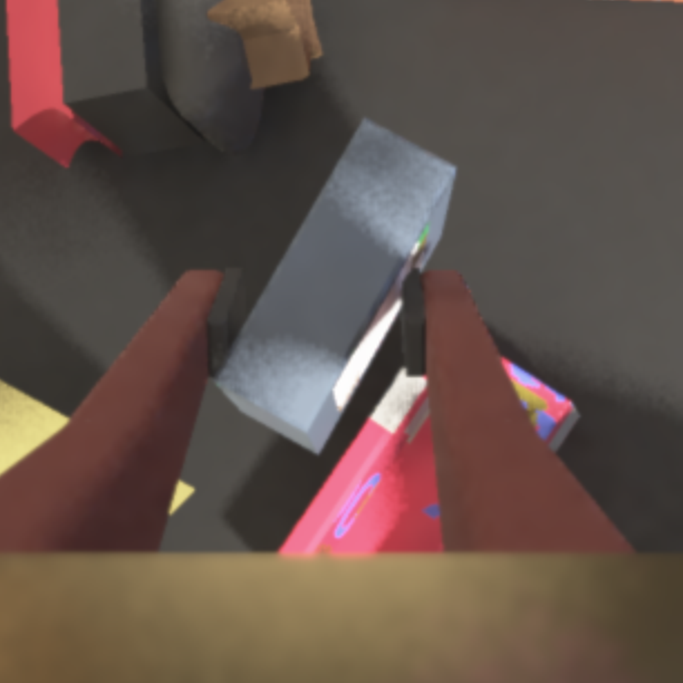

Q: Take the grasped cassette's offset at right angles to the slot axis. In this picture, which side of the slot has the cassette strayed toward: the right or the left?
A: It has strayed toward the left.

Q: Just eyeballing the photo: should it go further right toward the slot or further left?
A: It should go further right.

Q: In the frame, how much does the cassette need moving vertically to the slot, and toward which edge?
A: 23.2 mm, toward the bottom edge

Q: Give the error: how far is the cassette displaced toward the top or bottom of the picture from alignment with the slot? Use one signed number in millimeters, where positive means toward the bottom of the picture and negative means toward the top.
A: -23.2 mm

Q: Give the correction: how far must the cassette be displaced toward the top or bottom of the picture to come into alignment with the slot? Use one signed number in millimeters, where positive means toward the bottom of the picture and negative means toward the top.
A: +23.2 mm

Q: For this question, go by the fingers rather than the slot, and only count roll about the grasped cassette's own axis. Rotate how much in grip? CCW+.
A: +29.1°

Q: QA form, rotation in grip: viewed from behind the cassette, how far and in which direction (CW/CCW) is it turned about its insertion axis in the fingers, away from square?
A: 29.1° CW

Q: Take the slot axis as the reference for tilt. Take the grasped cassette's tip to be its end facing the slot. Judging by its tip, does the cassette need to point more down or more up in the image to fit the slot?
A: down

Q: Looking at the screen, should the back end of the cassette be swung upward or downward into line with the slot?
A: upward

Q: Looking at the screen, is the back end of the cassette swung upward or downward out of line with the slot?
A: downward

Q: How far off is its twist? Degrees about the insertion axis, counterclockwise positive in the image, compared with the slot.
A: +5.6

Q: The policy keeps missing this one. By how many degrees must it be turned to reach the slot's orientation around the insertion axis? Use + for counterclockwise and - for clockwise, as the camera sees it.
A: -5.6°

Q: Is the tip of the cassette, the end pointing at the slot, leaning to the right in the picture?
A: No

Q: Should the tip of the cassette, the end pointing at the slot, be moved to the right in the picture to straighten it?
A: Yes

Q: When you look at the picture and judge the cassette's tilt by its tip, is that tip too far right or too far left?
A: The tip is too far left.
